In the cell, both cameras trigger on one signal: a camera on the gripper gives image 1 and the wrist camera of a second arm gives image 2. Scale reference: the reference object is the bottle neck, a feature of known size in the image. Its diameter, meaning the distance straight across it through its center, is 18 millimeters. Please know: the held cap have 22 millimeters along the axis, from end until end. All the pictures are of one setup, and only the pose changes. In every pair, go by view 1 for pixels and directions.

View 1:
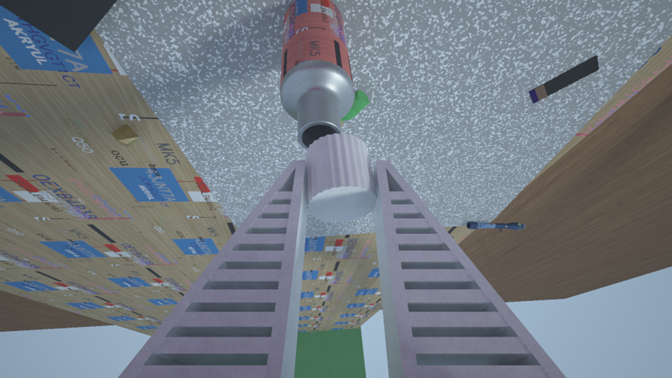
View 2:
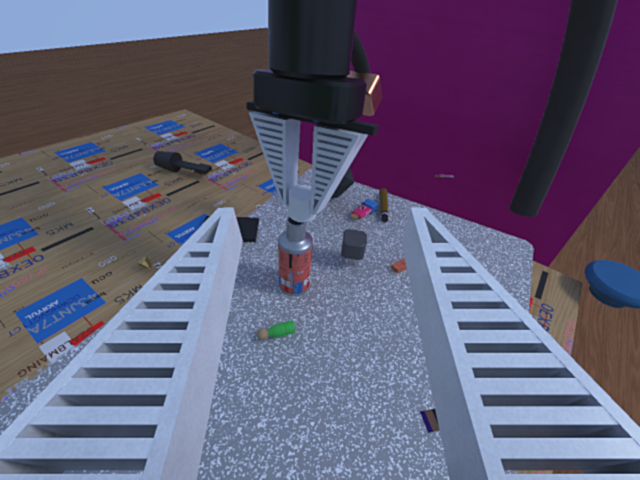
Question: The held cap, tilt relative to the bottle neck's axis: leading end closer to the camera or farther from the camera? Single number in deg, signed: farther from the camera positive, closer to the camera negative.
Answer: 0

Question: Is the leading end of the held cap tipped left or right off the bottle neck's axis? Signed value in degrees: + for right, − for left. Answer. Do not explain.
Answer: -1
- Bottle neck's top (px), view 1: [319, 138]
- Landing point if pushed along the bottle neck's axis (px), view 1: [335, 137]
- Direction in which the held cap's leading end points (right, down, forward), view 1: [-0.09, -0.83, 0.54]

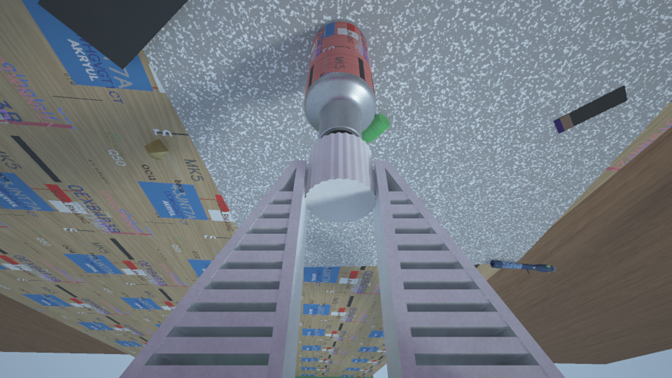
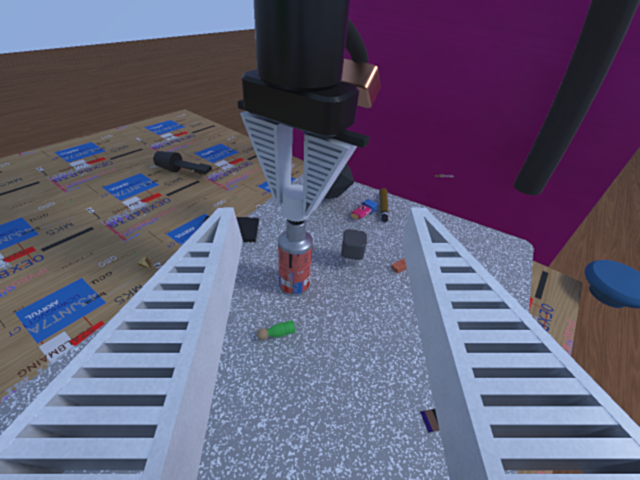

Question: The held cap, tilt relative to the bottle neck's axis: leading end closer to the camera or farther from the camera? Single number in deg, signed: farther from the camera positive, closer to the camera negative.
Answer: 0

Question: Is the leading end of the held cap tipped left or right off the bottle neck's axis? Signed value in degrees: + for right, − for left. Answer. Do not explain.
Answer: 0
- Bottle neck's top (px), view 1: [340, 144]
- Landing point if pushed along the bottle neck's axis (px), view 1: [340, 144]
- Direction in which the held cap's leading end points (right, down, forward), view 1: [0.00, -0.76, 0.65]

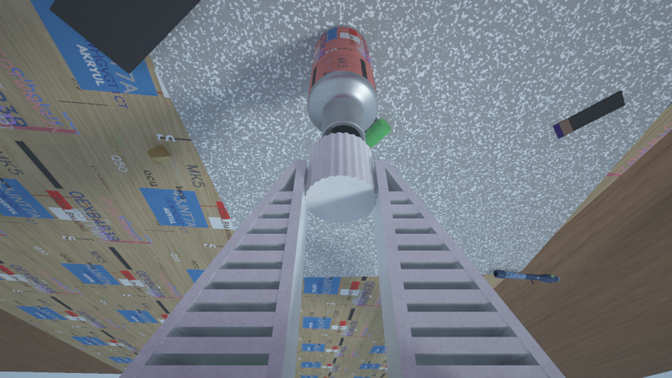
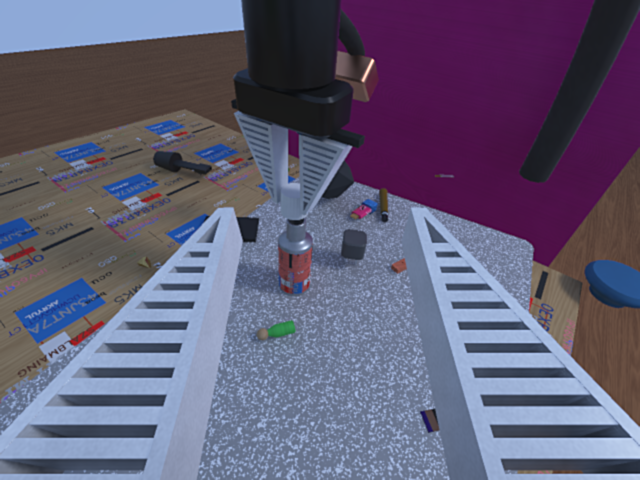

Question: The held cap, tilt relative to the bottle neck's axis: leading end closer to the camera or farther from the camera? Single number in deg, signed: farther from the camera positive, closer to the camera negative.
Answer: 0

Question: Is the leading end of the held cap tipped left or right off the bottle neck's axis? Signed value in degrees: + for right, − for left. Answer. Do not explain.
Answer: 0
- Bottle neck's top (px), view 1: [343, 140]
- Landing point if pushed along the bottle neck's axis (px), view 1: [340, 143]
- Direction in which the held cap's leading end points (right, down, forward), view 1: [0.00, -0.72, 0.69]

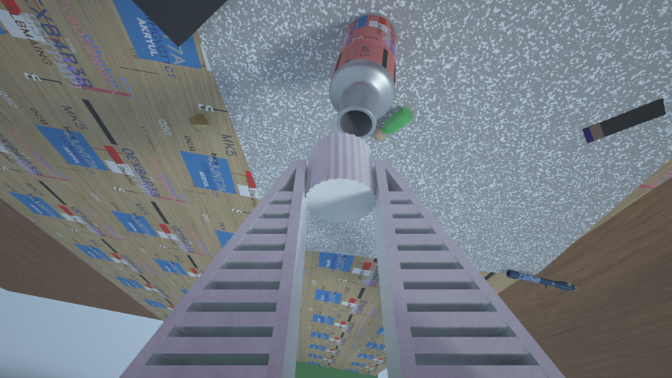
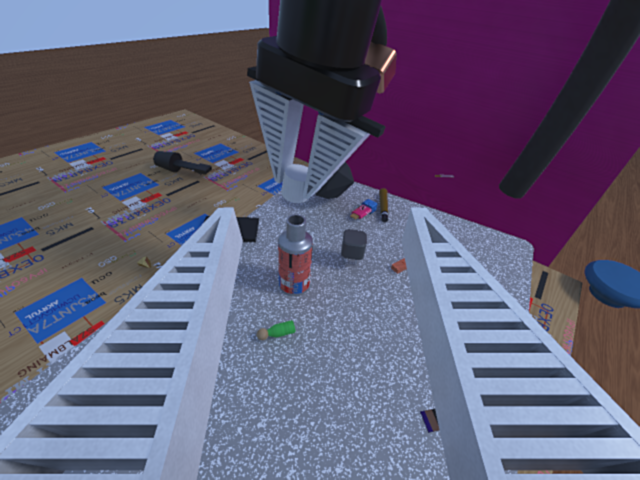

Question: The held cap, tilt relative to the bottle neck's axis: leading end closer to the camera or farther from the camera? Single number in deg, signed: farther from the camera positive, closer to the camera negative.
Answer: 1

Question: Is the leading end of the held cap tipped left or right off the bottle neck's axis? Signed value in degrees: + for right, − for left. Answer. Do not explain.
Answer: -8
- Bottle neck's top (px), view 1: [355, 124]
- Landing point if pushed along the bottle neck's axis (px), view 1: [348, 118]
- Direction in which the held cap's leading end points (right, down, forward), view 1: [0.00, -0.76, 0.65]

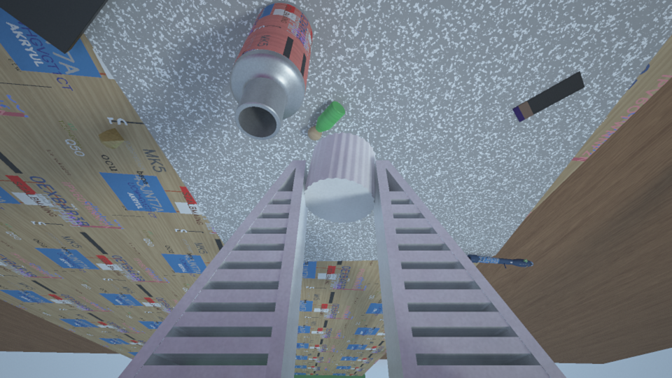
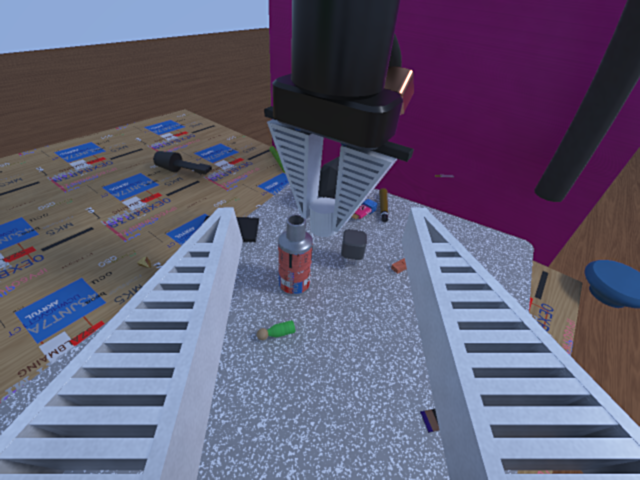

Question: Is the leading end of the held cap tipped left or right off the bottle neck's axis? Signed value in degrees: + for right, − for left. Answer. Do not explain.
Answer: 5
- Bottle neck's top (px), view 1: [257, 122]
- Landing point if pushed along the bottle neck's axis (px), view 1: [343, 138]
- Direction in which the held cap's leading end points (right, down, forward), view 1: [0.09, -0.75, 0.65]

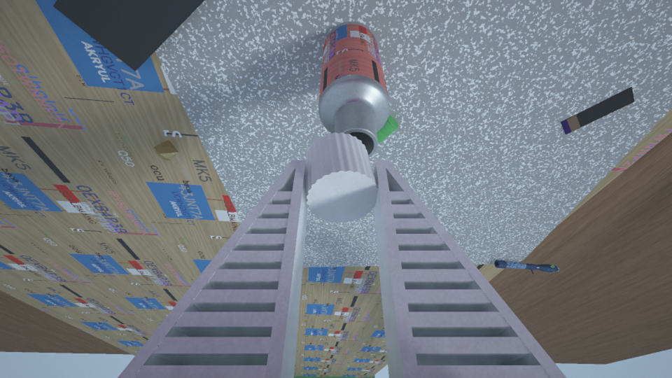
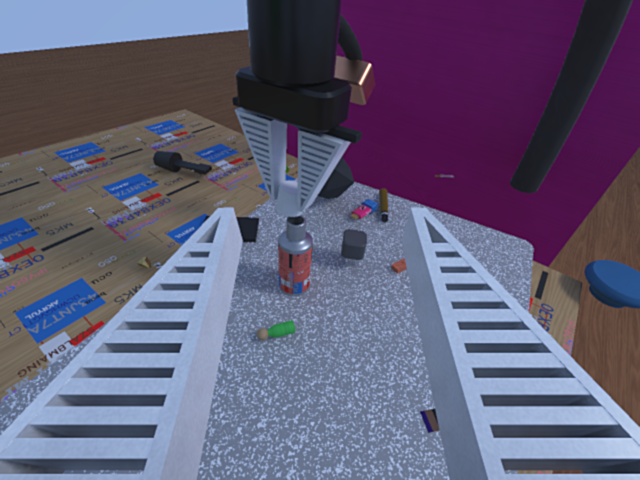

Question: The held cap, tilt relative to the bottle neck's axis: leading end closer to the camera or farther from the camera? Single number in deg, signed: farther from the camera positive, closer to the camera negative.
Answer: 7

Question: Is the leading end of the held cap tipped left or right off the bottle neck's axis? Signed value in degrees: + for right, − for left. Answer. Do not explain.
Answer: -6
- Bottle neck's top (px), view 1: [356, 146]
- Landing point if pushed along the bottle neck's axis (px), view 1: [336, 145]
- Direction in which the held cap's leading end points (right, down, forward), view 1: [-0.10, -0.67, 0.74]
